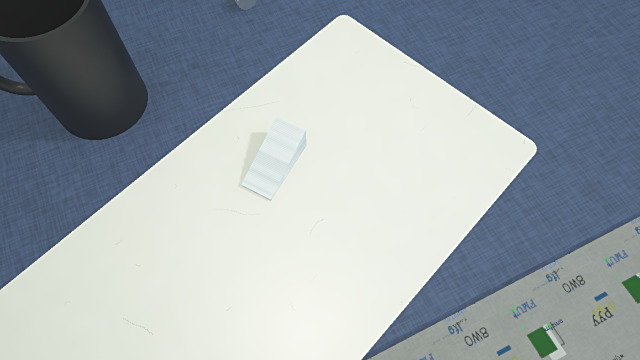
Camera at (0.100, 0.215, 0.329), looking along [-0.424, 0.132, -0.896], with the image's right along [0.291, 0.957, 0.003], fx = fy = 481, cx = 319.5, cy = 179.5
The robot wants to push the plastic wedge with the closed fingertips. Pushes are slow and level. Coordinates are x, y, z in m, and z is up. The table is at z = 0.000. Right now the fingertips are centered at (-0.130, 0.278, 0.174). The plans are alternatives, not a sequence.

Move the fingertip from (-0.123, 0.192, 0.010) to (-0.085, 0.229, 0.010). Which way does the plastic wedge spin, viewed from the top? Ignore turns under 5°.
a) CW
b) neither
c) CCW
c

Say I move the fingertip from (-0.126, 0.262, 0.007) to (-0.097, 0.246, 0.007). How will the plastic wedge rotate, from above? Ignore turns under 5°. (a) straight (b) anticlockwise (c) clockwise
a

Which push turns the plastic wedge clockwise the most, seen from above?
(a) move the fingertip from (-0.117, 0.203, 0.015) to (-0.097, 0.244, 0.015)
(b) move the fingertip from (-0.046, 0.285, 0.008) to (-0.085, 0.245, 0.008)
(a)

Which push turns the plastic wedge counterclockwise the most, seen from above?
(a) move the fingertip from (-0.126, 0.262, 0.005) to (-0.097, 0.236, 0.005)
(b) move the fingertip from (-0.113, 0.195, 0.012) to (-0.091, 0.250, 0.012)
(a)
